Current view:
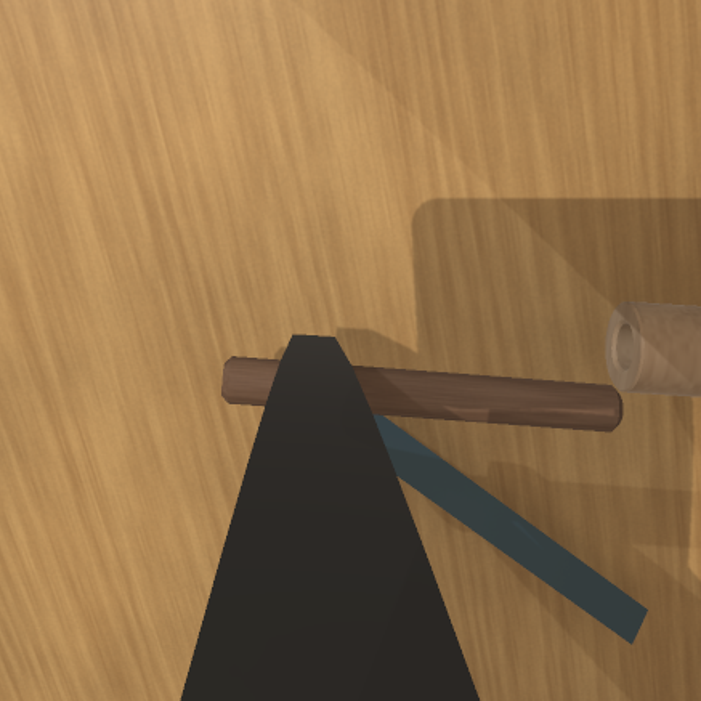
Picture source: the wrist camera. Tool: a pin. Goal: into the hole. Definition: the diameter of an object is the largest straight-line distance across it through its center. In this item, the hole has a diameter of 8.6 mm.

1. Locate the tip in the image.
(616, 408)

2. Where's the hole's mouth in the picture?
(622, 346)

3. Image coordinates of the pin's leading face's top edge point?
(616, 392)

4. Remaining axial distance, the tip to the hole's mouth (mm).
3 mm

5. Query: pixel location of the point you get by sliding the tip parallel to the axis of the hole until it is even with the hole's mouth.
(631, 409)

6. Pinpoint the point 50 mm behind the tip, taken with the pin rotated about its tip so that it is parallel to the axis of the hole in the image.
(336, 391)

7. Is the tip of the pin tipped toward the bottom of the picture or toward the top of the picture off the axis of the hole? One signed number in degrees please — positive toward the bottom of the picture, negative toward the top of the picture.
0.7

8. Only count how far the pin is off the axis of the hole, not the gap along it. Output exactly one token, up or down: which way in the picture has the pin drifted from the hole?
down

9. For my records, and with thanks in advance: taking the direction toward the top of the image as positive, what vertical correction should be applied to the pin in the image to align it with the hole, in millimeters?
+11 mm

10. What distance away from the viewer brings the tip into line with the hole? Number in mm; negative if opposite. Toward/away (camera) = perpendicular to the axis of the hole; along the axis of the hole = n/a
4

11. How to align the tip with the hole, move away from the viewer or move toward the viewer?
Away
